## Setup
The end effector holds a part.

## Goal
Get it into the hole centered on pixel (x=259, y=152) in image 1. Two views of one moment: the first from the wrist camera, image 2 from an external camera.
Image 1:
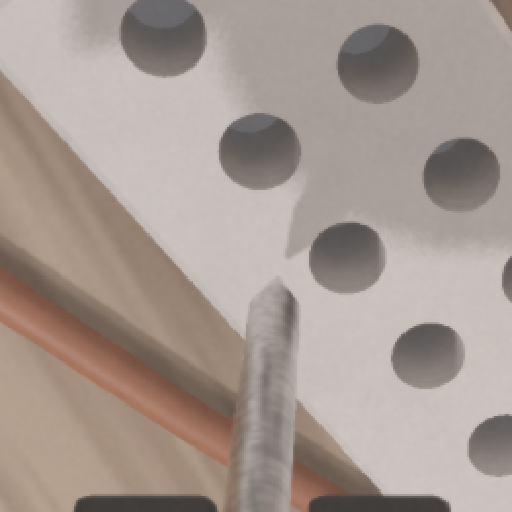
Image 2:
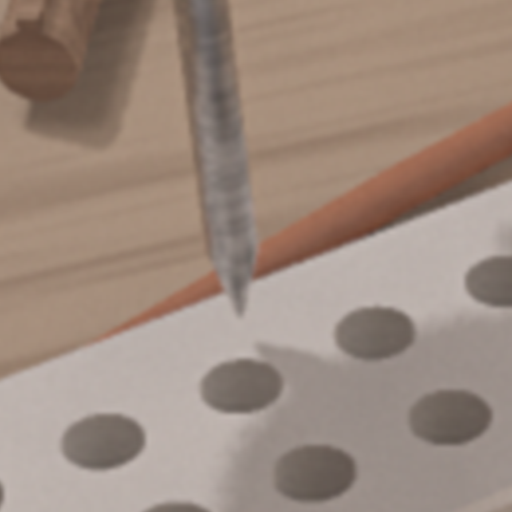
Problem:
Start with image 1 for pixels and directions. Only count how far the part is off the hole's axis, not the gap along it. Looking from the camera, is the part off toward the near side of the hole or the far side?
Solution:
Far side
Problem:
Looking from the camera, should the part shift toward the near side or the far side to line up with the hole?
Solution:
Near side
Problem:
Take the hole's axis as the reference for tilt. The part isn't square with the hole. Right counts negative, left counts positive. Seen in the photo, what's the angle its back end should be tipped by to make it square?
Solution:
-7°
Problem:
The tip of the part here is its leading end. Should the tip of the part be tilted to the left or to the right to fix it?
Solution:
The tip should be tilted to the left.
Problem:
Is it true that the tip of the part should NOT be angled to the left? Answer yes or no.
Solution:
no
